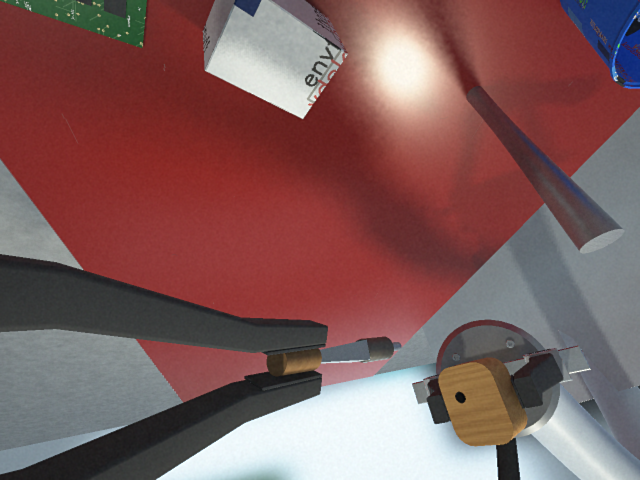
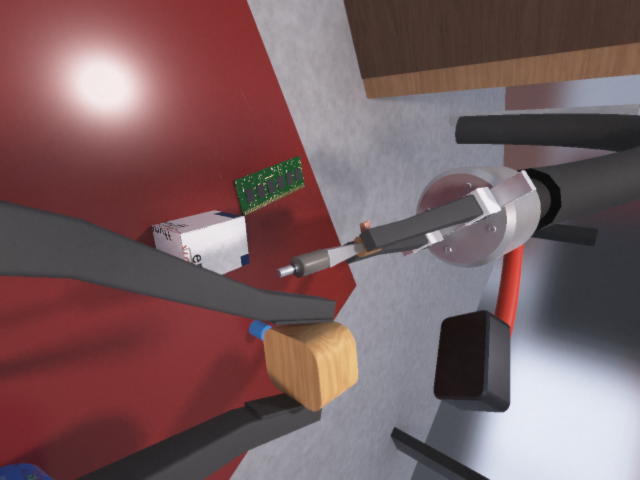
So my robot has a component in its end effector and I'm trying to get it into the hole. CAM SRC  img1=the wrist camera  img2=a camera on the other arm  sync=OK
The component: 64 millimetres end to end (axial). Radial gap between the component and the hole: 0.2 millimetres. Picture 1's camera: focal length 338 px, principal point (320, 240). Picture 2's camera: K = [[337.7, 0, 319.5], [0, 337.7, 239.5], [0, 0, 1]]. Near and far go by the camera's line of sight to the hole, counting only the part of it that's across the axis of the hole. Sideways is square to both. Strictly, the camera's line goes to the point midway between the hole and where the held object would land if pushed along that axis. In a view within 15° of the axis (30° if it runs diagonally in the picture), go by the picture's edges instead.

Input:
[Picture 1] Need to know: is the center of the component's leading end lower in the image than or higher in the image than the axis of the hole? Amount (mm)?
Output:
higher, 23.8 mm
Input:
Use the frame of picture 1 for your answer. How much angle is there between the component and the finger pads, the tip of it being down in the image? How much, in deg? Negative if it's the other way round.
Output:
+1
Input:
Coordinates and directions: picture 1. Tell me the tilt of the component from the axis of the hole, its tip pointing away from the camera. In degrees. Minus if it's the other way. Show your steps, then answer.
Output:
Tip at (398, 346)
50 mm back along its center line: (311, 357)
If it were straight, that would be at (312, 359)
The difference has a component of 1.2 px farther from the camera
At about 2.14 px/mm, that's 1.2 / 2.14 = 0.6 mm
Its rear end leans asin(0.6 / 50) = 1° that way, so its tip points closer to the camera
=> -1
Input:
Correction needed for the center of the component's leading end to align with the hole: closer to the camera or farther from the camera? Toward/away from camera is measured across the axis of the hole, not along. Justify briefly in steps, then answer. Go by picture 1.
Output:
Picture 1: tip at (398, 346), hole at (460, 397)
Picture 2: tip at (278, 273), hole at (320, 335)
Let g be the gap along the axis, d the offset away from picture 1's camera, and s the offset downward in picture 1
s ≈ -23.8 mm
In picture 1 it looks 12.4 mm out along the axis: 0.46 g + 0.87 d + 0.16 s = 12.4
In picture 2 it looks -4.6 mm out along the axis: 0.8 g + 0.33 d + 0.5 s = -4.6
Solving: g = 1.8 mm, d = 17.7 mm
=> closer
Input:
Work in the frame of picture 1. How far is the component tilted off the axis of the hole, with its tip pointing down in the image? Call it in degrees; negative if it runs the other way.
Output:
+1
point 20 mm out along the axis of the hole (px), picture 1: (434, 409)
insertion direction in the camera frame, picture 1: [0.71, 0.13, 0.69]
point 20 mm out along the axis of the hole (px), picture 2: (358, 316)
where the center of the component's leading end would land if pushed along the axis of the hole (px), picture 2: (274, 274)
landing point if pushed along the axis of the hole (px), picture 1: (400, 345)
